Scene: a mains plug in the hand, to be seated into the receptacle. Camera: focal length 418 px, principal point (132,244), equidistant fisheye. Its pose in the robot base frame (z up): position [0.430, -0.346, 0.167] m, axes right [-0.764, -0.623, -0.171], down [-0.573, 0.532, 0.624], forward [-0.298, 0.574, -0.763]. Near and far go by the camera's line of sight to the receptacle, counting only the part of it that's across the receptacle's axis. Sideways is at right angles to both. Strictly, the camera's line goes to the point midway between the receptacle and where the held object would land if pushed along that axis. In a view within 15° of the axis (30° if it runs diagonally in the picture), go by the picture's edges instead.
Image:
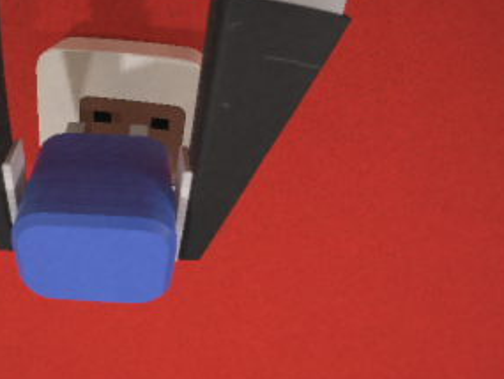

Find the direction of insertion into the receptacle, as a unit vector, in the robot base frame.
[0.00, 0.00, -1.00]

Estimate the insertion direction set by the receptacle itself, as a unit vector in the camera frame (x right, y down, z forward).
[0.17, -0.62, 0.76]

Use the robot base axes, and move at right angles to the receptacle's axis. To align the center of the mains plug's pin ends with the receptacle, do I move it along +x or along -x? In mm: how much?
-x, 6 mm

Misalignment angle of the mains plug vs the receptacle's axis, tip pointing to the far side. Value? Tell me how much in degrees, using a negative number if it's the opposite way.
-2

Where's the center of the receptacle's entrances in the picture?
(129,142)

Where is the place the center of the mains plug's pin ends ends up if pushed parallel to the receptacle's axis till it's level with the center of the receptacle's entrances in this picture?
(112,140)

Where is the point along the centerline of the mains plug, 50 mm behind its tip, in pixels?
(95,246)

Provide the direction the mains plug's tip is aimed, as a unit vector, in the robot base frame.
[0.18, 0.01, -0.98]

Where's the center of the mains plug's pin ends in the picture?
(107,149)

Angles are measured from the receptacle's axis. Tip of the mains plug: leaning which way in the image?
Left

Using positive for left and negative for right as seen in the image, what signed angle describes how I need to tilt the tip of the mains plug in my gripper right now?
-10°

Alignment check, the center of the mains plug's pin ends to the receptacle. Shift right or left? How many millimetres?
right, 6 mm

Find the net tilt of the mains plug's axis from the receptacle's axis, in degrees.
10 degrees

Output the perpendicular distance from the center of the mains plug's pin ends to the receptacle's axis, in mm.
7 mm
